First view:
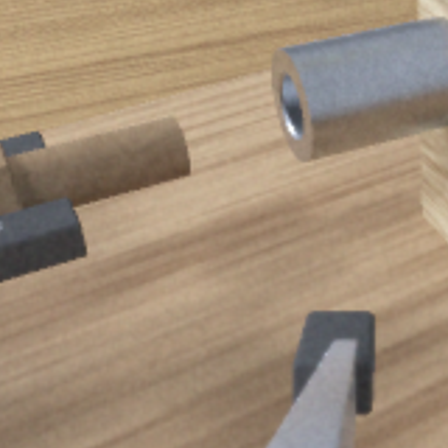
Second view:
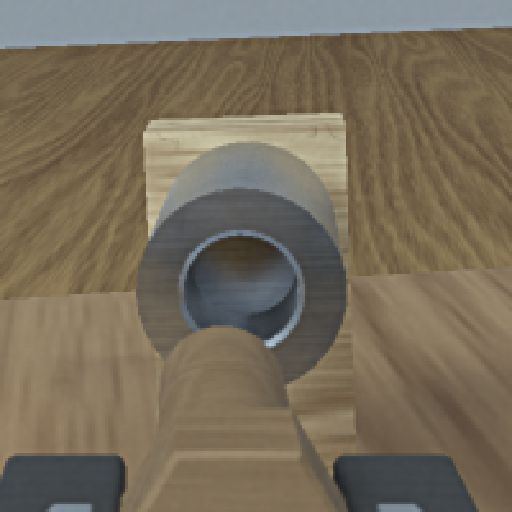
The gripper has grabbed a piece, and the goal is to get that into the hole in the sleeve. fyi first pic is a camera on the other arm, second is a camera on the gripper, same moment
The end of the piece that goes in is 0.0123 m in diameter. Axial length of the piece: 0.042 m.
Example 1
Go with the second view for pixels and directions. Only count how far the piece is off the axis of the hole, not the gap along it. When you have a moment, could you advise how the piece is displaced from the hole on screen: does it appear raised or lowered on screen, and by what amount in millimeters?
Lowered, 4 mm

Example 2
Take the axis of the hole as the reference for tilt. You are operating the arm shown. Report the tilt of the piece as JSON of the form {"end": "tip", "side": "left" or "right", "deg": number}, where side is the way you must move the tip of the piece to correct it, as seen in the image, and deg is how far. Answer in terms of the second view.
{"end": "tip", "side": "right", "deg": 4}

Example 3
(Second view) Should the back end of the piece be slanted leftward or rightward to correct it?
It should be slanted leftward.
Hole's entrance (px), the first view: [290, 106]
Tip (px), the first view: [180, 145]
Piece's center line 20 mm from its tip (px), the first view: [77, 173]
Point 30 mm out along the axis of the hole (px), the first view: [143, 140]
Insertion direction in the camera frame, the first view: [0.90, -0.23, 0.37]
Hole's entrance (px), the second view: [241, 292]
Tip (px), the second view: [221, 386]
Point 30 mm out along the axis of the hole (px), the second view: [233, 368]
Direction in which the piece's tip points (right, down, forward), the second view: [0.00, -0.15, 0.99]
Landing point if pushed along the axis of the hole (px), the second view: [229, 325]
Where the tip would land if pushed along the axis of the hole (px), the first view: [290, 120]

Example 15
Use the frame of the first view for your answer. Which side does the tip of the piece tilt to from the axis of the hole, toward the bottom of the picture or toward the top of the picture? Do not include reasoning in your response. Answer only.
Up

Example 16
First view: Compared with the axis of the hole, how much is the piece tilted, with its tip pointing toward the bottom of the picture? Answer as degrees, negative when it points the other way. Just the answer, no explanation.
-2

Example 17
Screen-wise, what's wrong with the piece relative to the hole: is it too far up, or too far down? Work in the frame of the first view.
It's too far down on the screen.
